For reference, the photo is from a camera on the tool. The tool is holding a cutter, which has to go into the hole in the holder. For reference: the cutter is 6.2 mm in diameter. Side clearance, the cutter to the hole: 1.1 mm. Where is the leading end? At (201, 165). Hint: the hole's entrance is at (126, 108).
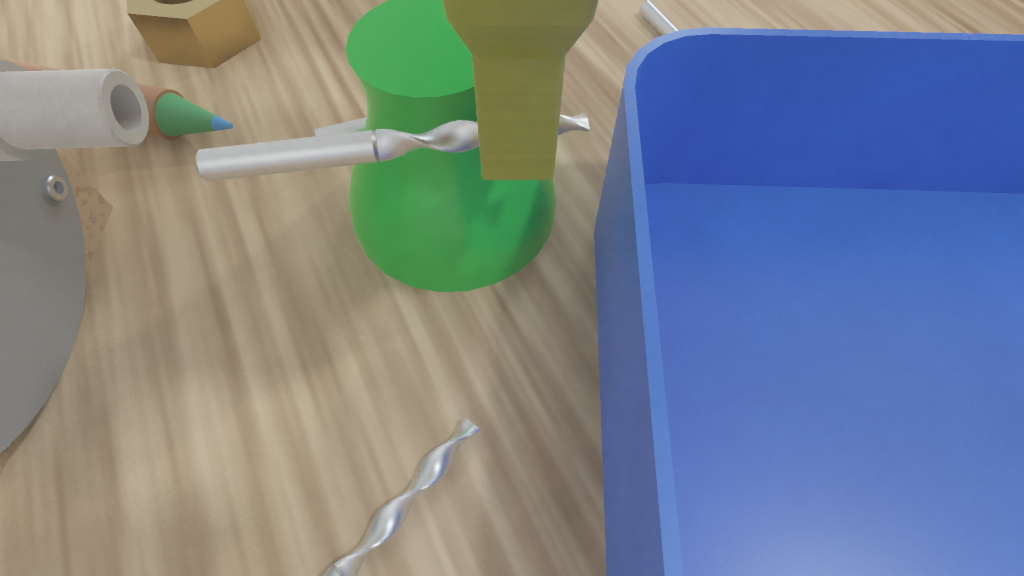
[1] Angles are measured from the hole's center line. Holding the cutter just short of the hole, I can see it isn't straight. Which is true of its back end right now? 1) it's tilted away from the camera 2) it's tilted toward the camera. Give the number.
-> 1

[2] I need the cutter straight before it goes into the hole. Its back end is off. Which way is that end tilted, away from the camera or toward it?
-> Away from the camera.

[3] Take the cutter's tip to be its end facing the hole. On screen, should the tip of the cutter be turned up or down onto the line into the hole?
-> up

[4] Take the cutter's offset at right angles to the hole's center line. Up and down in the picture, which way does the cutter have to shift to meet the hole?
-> Up

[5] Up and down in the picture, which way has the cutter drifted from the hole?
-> Down
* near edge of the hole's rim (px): (111, 107)
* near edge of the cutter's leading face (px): (195, 166)
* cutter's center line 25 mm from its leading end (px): (330, 151)
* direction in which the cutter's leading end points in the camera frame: [-0.99, 0.13, -0.06]
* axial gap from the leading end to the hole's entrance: 11 mm
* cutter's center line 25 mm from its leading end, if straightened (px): (329, 161)
